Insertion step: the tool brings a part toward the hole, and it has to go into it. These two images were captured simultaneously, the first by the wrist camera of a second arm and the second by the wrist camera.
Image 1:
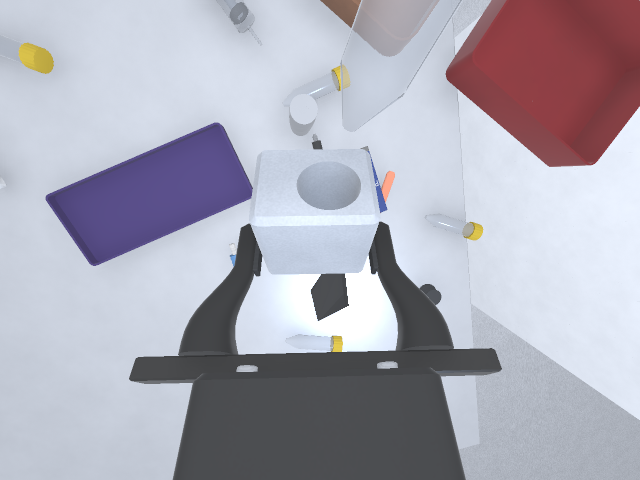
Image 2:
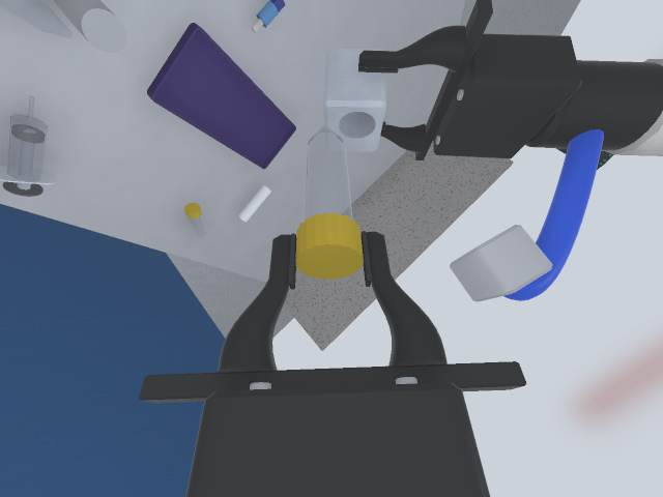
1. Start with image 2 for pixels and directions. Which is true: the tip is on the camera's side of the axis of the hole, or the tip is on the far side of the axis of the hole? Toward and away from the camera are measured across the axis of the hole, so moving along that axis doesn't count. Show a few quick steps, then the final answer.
Image 2: tip at (325, 129), hole at (357, 125)
Image 1: tip at (349, 126), hole at (328, 184)
Let g be the gap along the axis, d the offset away from image 2's camera, and s the offset to the right in image 2
s ≈ -16.8 mm
In image 2 it looks 1.1 mm out along the axis: 0.75 g + 0.66 d + 0.04 s = 1.1
In image 1 it looks 5.7 mm across the axis (right is positive): -1.0 d + 0.06 s = 5.7
Solving: g = 8.3 mm, d = -6.7 mm
Answer: camera's side
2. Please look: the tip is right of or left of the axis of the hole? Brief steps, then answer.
Tip at (325, 129), hole at (357, 125)
Gap along the axis ≈ 8.4 mm
Pushed straight in, it lands at (325, 116)
Its miss has a component of 31.4 px left
Scale that way ≈ 1.86 px/mm
Offset = 31.4 / 1.86 = 16.9 mm
Answer: left
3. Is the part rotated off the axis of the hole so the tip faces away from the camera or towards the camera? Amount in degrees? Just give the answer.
away, 16°
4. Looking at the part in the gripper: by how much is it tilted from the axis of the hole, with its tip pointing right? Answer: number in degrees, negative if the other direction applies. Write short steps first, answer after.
Tip at (325, 129)
50 mm back along its center line: (327, 199)
If it were straight, that would be at (320, 218)
The difference has a component of 7.7 px right
At about 2.27 px/mm, that's 7.7 / 2.27 = 3.4 mm
Its back end leans asin(3.4 / 50) = 4° that way, so its tip points left
Answer: -4
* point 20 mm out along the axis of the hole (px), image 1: (331, 129)
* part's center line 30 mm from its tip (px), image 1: (400, 19)
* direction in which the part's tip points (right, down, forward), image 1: [-0.29, 0.43, 0.85]
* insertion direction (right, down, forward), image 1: [-0.01, 0.51, 0.86]
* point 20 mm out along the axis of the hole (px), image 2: (356, 156)
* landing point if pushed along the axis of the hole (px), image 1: (347, 147)
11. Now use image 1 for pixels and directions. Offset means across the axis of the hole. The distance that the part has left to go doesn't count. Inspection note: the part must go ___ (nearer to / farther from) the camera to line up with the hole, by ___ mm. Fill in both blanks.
Nearer to, 17.5 mm
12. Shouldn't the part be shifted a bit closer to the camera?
Yes
